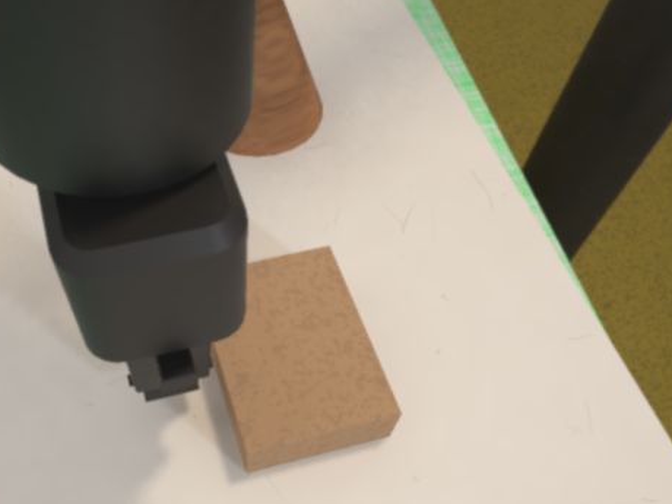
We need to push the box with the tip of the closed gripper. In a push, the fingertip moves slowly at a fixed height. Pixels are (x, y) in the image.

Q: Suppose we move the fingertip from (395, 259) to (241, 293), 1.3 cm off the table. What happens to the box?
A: It slides, and turns counterclockwise by about 45° (seen from above).
